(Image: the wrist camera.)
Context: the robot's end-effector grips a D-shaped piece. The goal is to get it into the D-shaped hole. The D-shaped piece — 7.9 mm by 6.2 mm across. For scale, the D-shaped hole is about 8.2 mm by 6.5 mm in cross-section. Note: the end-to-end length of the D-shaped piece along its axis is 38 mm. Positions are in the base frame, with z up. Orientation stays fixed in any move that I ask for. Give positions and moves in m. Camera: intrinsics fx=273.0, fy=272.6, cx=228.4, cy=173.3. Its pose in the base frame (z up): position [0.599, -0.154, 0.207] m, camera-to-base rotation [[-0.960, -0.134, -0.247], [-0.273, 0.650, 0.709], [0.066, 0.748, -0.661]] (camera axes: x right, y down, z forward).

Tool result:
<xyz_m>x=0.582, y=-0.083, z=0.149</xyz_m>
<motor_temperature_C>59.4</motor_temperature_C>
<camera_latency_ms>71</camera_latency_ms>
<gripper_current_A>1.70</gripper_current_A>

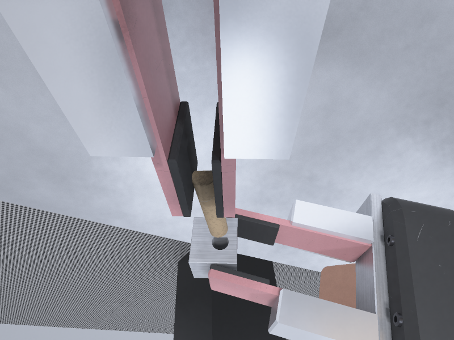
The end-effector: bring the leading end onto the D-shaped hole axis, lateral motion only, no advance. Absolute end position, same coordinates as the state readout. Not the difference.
x=0.582, y=-0.083, z=0.147

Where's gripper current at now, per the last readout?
1.70 A
